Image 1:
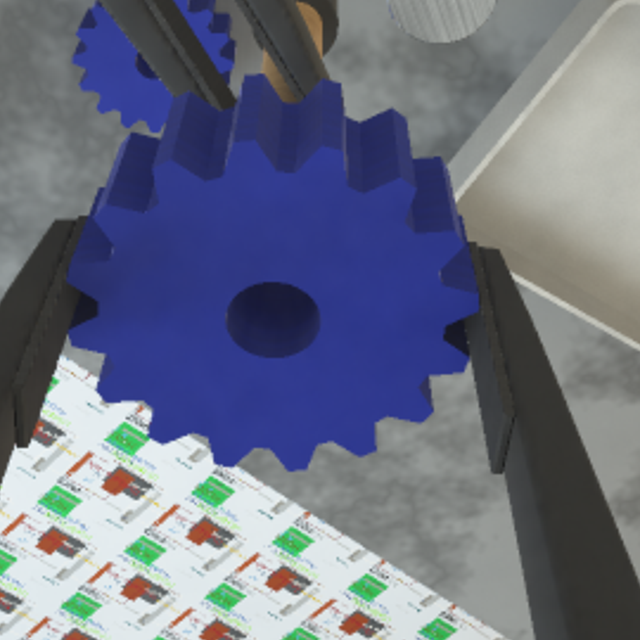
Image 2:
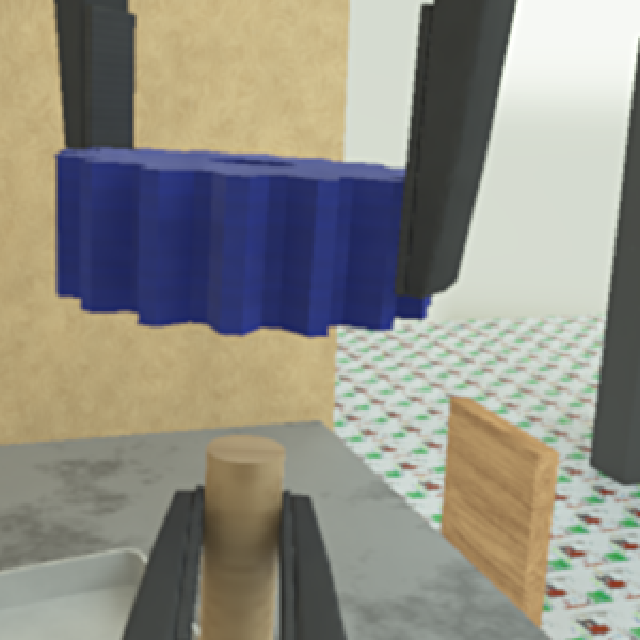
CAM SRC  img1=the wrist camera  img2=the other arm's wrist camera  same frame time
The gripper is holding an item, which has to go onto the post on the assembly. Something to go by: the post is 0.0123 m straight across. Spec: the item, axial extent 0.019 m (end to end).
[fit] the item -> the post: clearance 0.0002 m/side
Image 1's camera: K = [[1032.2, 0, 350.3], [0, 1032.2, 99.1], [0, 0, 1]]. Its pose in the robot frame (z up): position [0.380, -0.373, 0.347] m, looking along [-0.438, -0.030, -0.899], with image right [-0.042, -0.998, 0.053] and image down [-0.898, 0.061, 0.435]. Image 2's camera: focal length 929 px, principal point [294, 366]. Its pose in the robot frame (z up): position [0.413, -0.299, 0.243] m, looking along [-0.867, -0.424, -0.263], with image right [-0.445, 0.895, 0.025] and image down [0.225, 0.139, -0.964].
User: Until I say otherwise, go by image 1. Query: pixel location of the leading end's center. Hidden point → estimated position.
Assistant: [279, 239]
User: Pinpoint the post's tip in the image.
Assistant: [284, 165]
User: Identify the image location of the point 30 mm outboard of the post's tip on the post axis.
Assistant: [276, 269]
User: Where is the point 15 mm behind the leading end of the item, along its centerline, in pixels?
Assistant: [274, 302]
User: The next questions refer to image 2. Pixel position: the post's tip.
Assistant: [245, 448]
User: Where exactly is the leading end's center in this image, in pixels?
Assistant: [246, 292]
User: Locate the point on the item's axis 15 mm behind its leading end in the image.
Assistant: [251, 190]
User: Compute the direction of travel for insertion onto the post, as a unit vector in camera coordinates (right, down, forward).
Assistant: [-0.06, 0.96, 0.27]
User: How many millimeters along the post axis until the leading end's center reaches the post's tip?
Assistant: 25 mm
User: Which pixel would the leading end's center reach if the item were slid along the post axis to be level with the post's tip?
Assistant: [238, 451]
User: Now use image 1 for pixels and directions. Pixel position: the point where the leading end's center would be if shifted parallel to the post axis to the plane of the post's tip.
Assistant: [285, 155]
